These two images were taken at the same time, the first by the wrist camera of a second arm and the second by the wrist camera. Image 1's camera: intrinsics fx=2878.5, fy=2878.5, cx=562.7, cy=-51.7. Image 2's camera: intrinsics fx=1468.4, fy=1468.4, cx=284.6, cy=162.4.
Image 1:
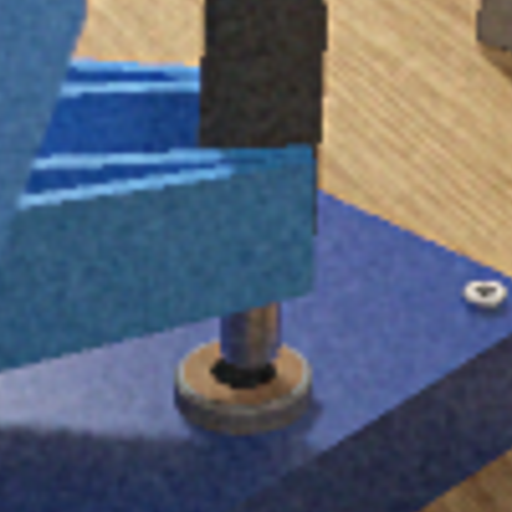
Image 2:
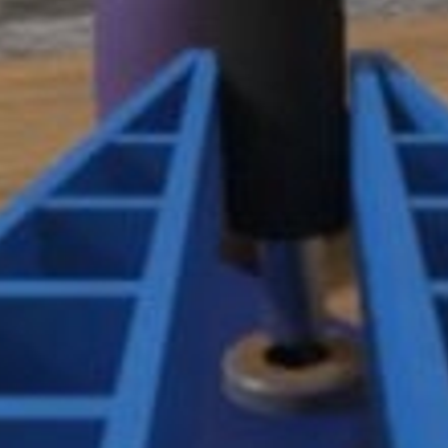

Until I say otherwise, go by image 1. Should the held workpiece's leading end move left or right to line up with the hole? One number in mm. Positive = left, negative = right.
0.5
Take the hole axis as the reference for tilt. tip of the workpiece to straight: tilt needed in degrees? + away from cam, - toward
+2°
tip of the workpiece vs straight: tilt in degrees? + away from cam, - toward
-2°
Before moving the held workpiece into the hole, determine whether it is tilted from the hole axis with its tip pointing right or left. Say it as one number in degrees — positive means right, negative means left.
-2
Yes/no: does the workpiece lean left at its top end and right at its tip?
no
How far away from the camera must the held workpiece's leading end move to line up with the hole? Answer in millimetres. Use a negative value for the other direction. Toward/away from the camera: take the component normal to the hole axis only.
-0.1
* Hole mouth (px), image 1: [243, 371]
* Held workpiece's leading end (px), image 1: [249, 359]
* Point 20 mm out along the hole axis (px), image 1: [246, 179]
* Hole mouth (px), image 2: [296, 355]
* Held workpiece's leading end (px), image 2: [296, 339]
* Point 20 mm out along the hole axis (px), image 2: [290, 135]
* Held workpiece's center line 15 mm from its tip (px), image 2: [287, 174]
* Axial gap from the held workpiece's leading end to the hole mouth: 1.3 mm
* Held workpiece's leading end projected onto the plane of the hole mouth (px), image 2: [296, 352]
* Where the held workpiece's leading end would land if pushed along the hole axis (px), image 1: [249, 370]
